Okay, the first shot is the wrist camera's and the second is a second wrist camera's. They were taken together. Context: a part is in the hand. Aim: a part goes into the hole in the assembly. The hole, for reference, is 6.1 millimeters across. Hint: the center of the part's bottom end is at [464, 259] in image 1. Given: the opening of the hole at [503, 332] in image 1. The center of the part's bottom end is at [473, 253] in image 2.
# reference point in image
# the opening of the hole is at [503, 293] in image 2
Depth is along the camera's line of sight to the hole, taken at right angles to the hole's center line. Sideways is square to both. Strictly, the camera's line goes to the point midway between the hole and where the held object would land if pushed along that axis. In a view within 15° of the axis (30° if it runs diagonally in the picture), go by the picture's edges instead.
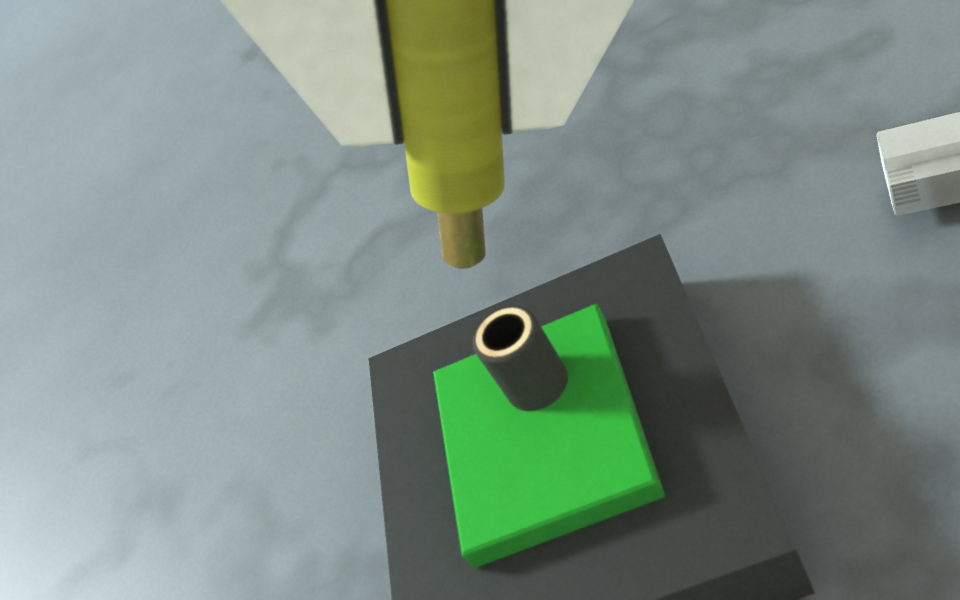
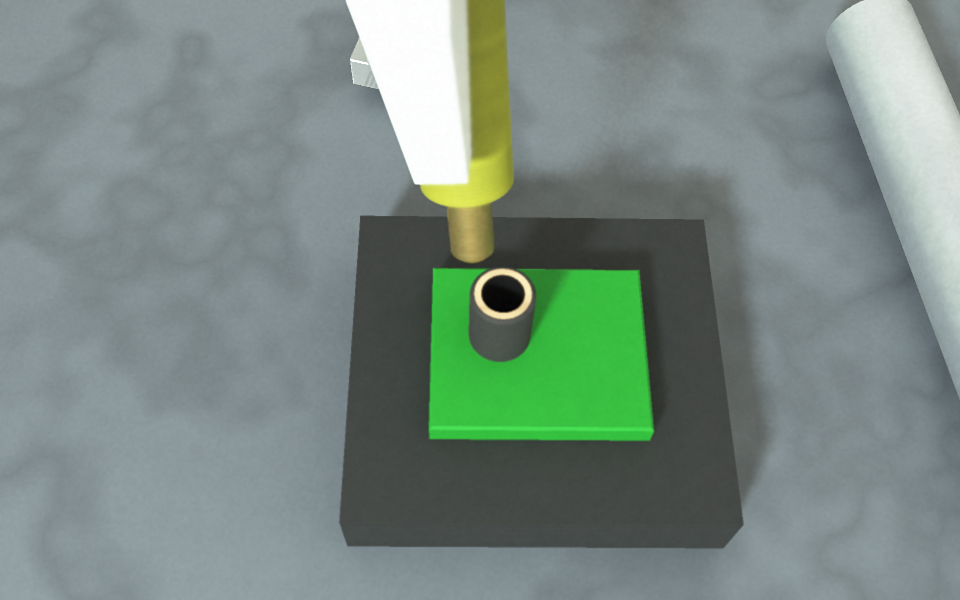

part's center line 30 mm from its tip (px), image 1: [443, 37]
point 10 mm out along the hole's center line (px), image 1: [472, 284]
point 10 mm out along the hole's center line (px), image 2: [506, 255]
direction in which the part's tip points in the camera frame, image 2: [0.06, 0.77, 0.64]
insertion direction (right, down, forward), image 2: [-0.02, 0.49, 0.87]
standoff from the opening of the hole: 10.5 mm
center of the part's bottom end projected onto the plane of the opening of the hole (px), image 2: [471, 294]
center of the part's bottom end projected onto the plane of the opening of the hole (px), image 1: [497, 309]
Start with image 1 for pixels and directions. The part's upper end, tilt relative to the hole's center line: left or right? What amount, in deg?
right, 21.6°
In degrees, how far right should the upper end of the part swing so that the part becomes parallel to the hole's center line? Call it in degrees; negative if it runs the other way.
-21.6
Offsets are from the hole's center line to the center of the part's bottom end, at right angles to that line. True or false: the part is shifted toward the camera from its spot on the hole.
False
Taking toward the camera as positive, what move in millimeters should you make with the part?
4.2 mm
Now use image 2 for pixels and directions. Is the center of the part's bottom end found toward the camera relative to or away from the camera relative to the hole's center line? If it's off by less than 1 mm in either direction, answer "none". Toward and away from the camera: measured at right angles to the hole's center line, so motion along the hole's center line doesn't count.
none
